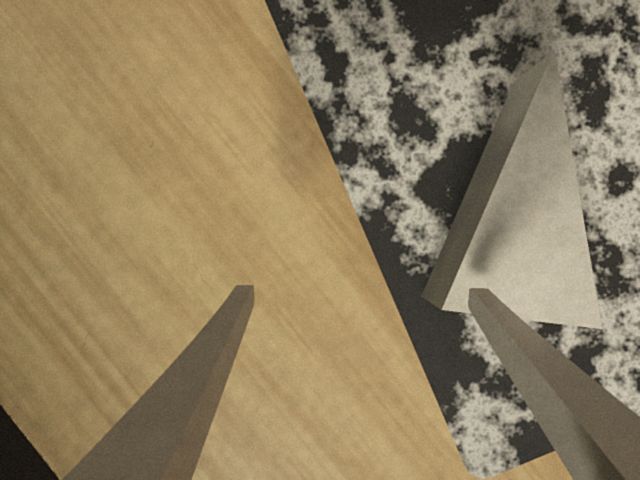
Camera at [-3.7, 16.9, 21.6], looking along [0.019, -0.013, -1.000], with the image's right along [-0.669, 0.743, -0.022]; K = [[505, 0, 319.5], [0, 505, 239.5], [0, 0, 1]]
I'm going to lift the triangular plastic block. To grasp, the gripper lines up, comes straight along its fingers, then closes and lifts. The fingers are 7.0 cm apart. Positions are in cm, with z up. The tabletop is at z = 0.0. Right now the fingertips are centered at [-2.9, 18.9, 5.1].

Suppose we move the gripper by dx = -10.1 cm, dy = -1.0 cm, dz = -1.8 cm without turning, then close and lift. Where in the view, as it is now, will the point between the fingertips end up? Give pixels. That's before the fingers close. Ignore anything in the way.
[525, 61]

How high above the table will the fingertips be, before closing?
3.2 cm

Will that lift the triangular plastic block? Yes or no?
Yes
